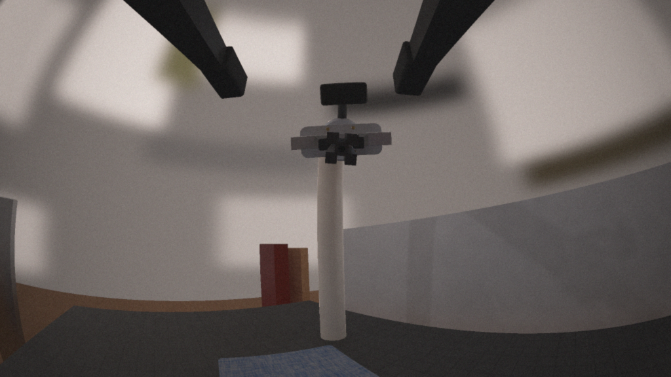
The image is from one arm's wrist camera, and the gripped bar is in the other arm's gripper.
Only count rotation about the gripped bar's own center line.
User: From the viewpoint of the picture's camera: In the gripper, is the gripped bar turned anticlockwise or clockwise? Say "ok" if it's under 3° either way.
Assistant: clockwise
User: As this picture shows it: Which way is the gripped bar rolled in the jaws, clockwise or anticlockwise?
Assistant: clockwise
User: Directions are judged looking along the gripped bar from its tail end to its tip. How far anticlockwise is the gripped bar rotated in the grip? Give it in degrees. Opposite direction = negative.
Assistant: 8
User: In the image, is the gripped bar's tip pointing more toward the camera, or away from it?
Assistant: toward
